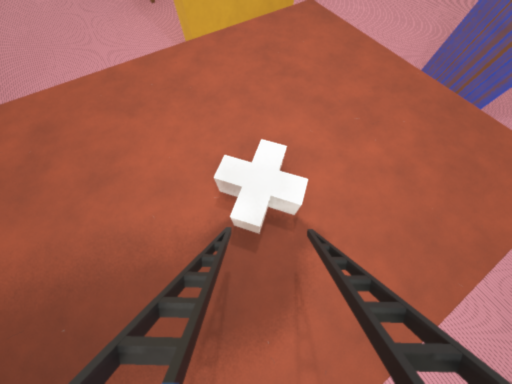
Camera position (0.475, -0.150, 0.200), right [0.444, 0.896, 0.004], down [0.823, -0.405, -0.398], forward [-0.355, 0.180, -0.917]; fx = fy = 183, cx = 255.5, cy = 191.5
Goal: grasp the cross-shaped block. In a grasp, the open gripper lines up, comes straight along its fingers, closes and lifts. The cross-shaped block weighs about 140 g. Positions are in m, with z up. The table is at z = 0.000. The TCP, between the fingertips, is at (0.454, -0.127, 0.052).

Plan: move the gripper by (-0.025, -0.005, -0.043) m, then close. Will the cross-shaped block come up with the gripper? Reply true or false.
true
